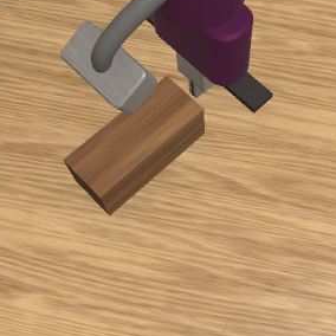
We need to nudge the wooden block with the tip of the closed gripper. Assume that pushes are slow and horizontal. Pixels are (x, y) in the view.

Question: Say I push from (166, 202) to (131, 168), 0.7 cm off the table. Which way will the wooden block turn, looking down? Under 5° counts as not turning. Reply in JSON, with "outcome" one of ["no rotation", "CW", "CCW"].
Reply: {"outcome": "CW"}
